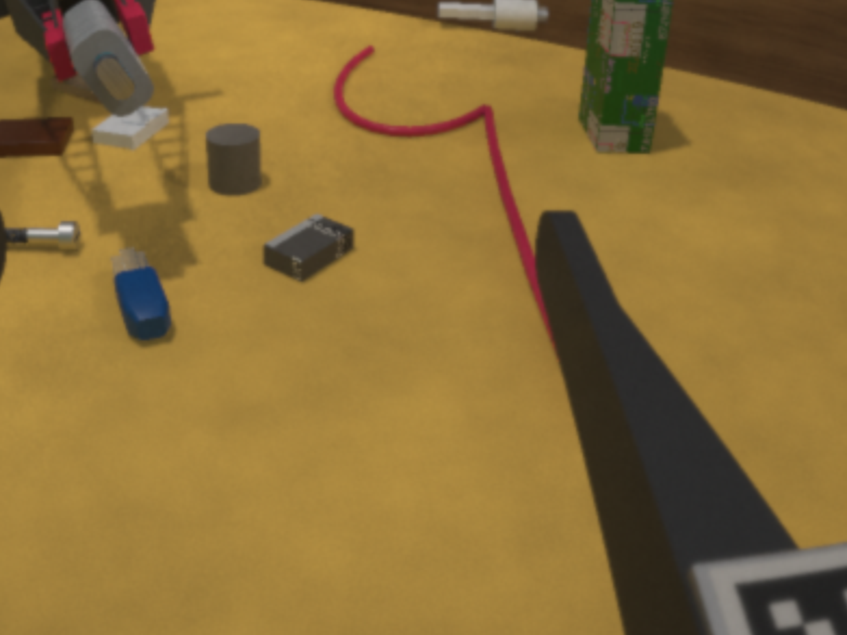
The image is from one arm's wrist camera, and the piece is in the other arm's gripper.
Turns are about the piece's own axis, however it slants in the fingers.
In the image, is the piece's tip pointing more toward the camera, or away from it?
toward
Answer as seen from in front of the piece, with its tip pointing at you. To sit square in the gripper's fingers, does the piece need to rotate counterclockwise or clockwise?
clockwise
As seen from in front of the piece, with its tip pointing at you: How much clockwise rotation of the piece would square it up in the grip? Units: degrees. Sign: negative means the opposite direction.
19
